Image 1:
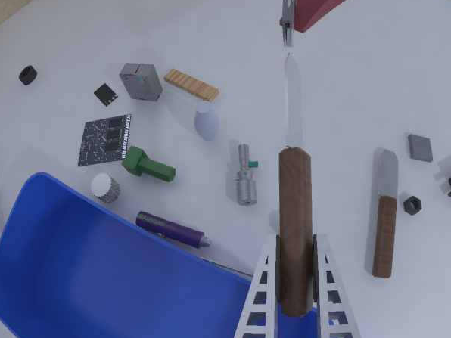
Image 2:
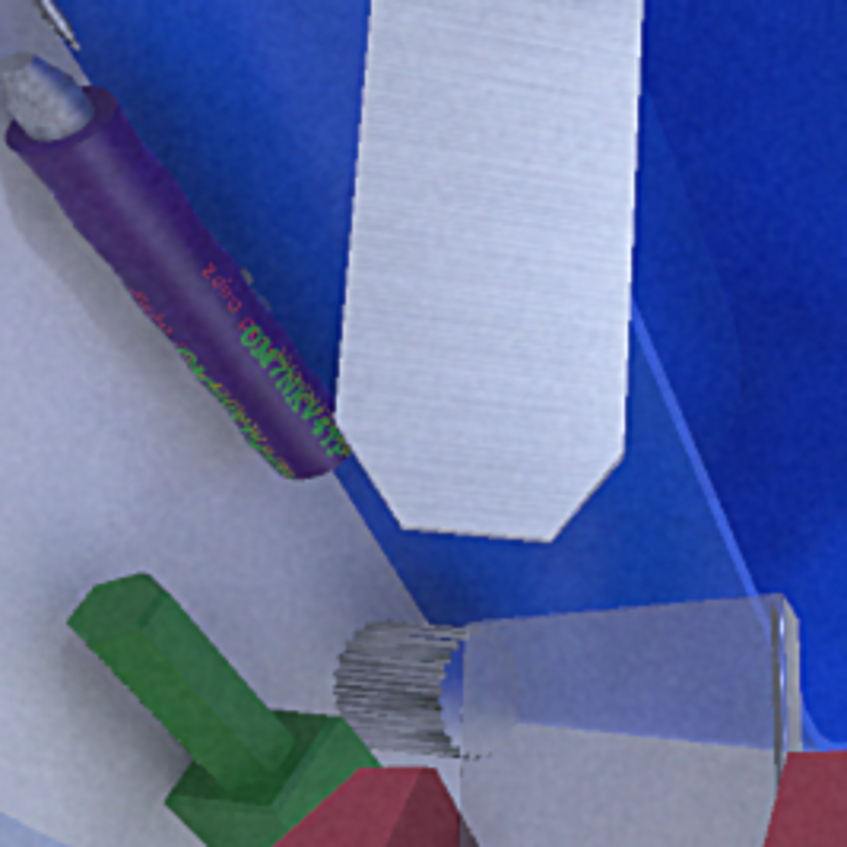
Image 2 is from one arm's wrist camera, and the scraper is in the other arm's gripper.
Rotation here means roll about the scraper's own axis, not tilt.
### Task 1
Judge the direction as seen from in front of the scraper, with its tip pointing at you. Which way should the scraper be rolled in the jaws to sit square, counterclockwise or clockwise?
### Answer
Counterclockwise

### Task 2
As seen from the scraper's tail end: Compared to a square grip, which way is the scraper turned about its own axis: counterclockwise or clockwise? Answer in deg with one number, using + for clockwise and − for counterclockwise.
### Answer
-20

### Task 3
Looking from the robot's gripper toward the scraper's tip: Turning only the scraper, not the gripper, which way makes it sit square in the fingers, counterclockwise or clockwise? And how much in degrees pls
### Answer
Clockwise, 20°
